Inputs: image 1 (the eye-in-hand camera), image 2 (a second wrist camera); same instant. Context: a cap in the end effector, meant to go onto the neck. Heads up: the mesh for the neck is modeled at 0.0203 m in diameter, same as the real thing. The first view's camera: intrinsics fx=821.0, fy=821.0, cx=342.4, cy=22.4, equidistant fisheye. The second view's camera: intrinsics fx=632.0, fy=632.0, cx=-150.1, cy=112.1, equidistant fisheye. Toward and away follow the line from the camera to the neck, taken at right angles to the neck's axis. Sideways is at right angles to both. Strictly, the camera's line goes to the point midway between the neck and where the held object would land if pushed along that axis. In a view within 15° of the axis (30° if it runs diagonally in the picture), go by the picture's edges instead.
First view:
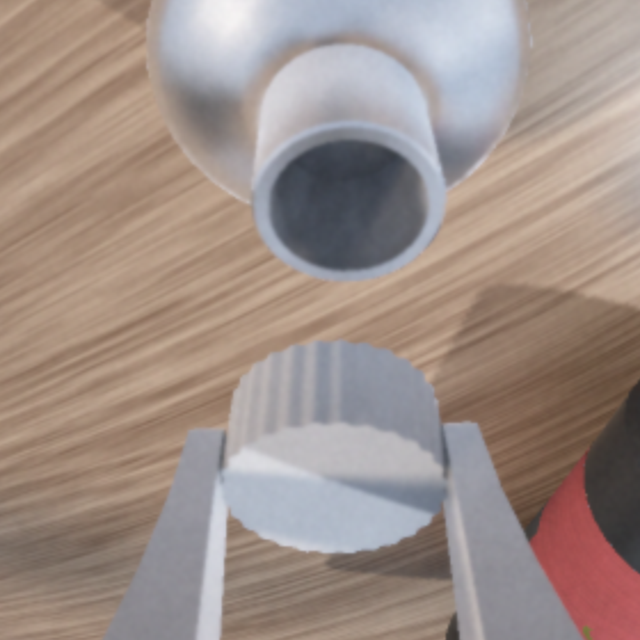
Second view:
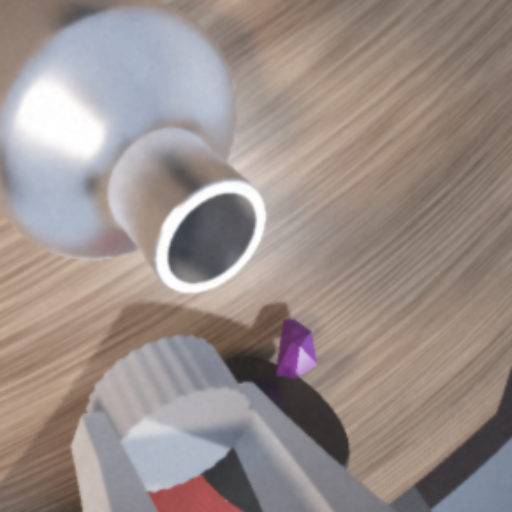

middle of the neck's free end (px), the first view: [349, 209]
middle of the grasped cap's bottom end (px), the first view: [334, 413]
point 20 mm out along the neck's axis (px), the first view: [357, 344]
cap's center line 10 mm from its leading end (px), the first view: [333, 474]
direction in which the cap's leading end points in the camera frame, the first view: [0.00, -0.34, 0.94]
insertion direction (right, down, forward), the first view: [-0.03, -0.37, 0.93]
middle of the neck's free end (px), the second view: [213, 240]
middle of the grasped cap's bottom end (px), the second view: [154, 390]
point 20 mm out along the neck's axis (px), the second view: [283, 321]
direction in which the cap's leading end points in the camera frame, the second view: [0.00, -0.34, 0.94]
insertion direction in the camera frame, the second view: [-0.03, -0.37, 0.93]
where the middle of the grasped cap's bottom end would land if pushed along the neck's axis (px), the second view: [153, 388]
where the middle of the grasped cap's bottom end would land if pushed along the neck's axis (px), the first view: [334, 409]
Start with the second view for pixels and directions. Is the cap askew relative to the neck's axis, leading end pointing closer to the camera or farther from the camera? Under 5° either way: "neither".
neither
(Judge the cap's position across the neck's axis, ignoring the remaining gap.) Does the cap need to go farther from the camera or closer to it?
Closer to the camera, by 22.4 mm.
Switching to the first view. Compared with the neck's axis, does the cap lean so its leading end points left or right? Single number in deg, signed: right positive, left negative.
2
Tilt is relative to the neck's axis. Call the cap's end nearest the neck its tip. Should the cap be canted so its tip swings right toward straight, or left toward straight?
Left
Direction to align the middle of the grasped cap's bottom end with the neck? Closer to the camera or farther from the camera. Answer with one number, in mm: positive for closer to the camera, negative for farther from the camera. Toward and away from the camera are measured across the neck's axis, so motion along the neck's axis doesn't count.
31.1
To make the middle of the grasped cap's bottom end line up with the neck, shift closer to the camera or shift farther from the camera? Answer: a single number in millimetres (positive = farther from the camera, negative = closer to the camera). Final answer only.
-31.1
